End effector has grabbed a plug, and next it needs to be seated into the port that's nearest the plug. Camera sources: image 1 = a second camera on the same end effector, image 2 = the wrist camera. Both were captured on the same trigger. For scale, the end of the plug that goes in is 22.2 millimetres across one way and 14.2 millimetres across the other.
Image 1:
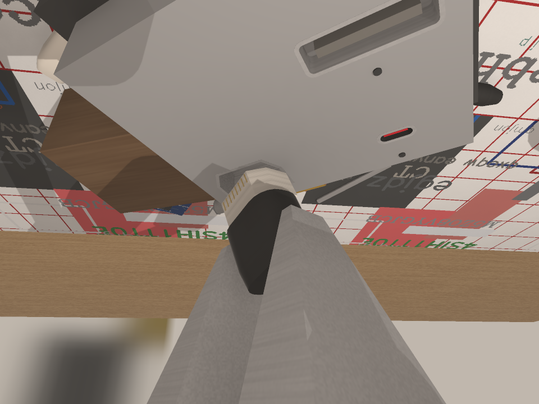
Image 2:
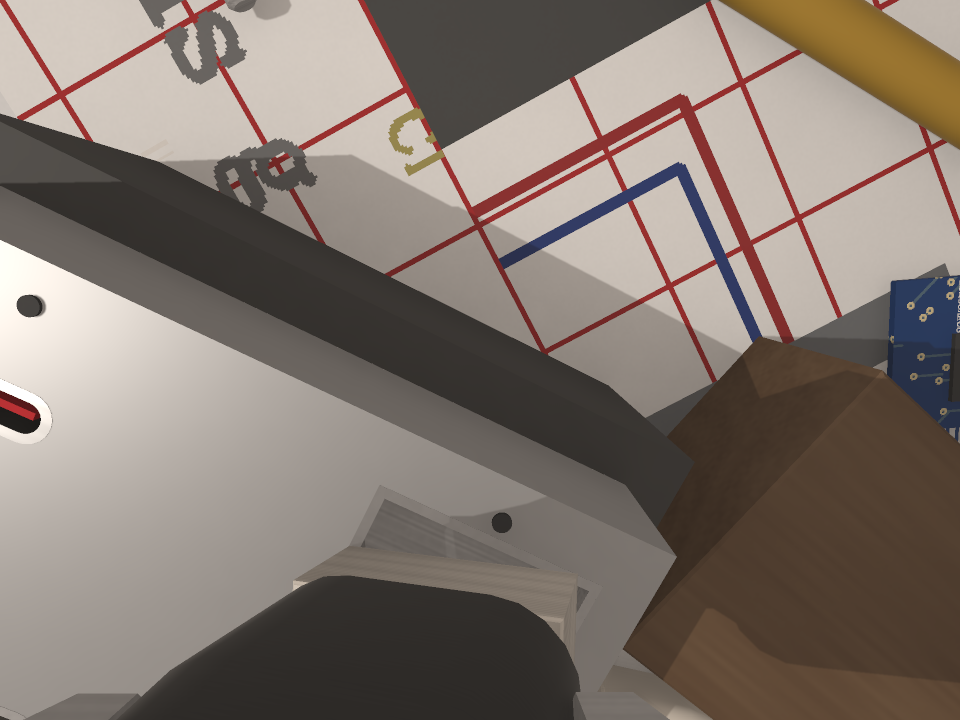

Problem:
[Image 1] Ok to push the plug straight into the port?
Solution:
Not yet. Swing the plug's rear end 18 deg left and 9 deg away from the camera, pivoting on its leading end. Turn it 26 deg clockwise, as seen from its rear end. Then push it straight in.
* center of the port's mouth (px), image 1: [250, 180]
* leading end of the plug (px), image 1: [250, 191]
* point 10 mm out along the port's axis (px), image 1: [250, 205]
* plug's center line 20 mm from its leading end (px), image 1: [270, 240]
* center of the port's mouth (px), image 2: [456, 606]
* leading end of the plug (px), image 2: [456, 633]
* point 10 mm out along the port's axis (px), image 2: [455, 673]
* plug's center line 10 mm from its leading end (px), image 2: [418, 687]
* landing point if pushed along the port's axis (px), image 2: [456, 606]
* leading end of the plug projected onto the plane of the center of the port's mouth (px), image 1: [250, 180]
